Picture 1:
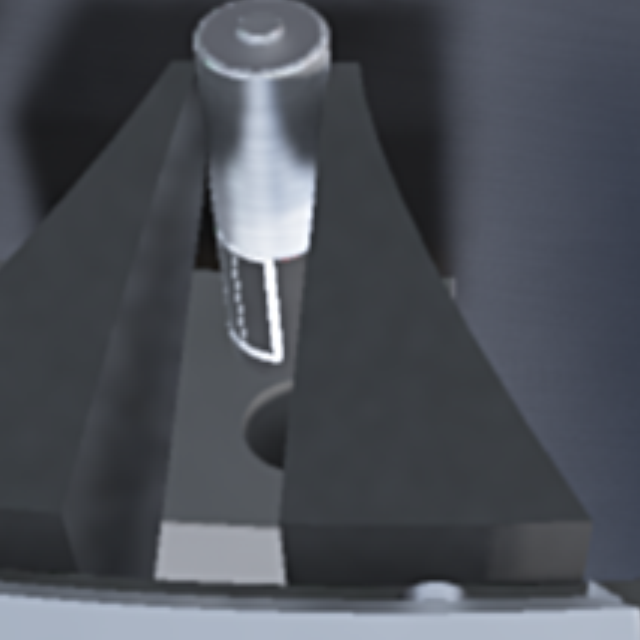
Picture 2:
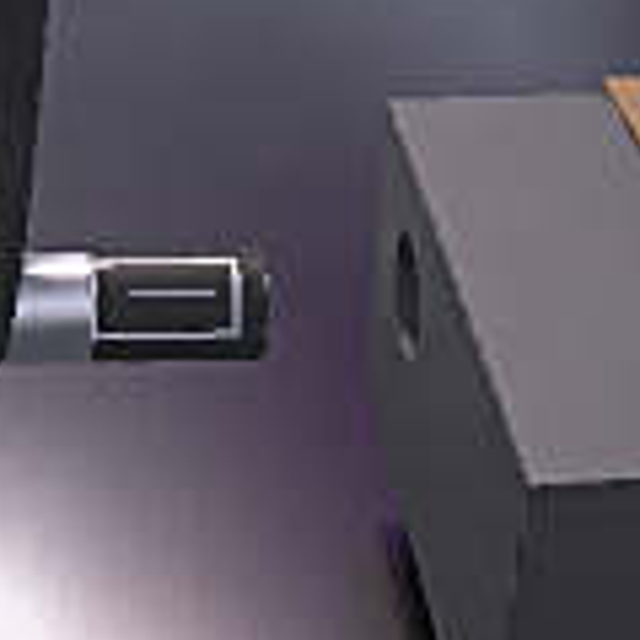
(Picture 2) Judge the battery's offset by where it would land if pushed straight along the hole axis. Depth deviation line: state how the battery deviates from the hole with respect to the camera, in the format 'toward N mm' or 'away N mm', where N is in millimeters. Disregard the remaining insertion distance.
toward 1.3 mm
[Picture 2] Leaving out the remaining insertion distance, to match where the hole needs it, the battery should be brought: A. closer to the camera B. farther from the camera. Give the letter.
B
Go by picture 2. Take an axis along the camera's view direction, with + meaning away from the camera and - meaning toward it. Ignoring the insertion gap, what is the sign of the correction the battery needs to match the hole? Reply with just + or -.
+
